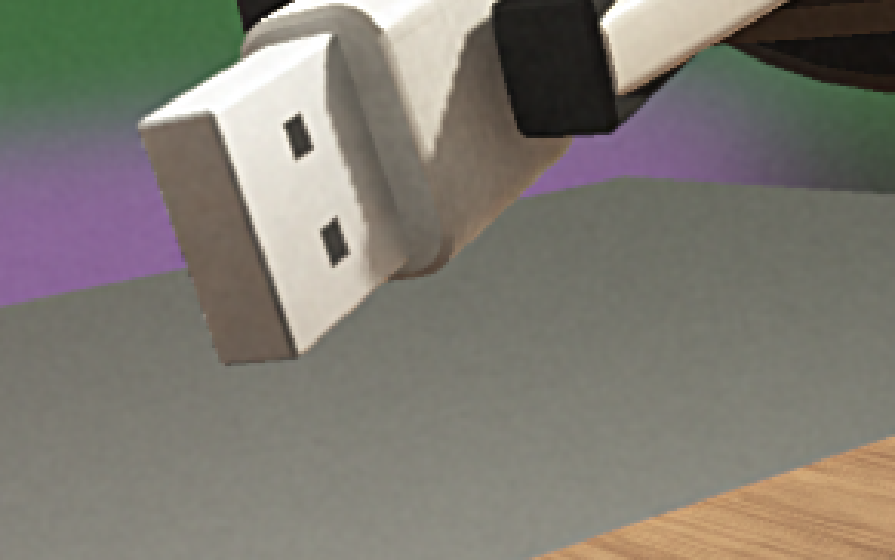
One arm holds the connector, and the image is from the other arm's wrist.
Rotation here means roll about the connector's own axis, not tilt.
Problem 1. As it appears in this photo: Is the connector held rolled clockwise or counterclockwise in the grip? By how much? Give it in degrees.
6° counterclockwise
